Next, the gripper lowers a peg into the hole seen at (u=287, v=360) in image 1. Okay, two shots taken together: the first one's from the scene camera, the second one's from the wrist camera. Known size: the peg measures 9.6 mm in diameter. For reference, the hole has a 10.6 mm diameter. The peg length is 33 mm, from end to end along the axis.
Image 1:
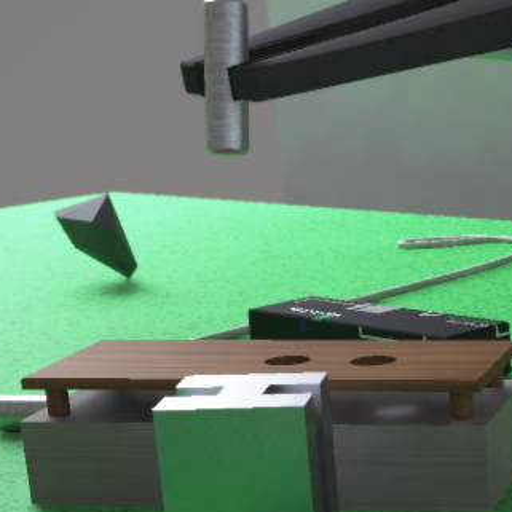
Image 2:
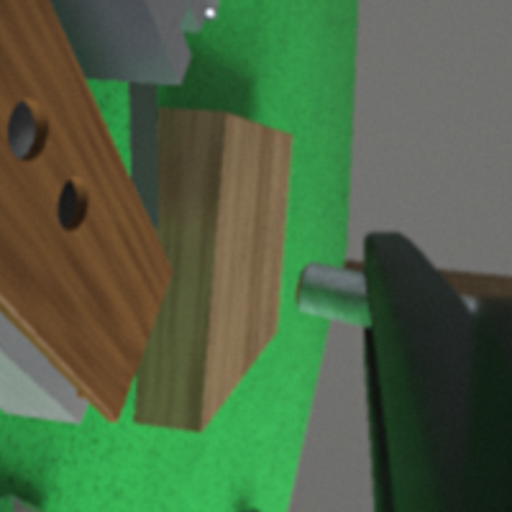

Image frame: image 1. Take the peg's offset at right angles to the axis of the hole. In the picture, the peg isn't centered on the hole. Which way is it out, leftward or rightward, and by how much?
Leftward, 9 mm

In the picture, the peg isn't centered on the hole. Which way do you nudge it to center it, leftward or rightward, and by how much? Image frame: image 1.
Rightward, 9 mm

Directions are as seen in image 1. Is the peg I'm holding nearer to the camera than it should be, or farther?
It's farther than it should be.

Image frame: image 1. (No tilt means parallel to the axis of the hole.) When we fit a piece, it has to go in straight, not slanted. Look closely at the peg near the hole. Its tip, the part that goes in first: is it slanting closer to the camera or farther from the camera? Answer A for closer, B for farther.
A

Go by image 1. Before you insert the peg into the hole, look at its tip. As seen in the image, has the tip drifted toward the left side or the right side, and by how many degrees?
The left side, 5 degrees

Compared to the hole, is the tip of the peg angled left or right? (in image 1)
Left.
